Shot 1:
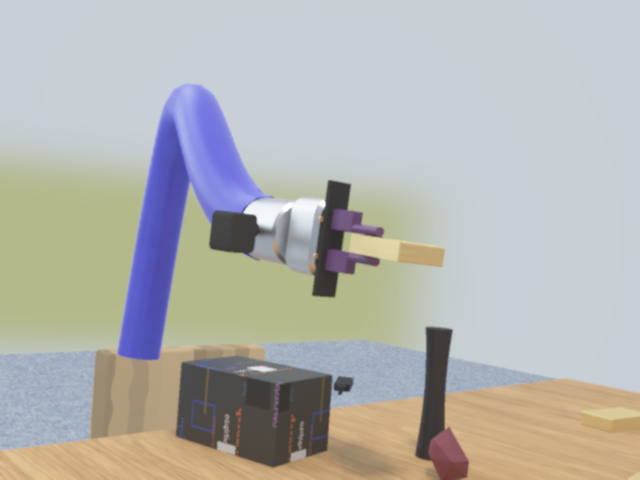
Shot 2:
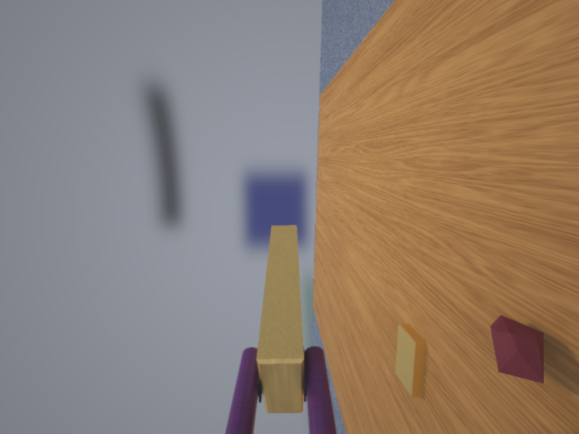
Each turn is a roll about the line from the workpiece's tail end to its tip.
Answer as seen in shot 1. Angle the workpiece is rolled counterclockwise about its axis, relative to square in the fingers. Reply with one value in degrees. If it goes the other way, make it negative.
0
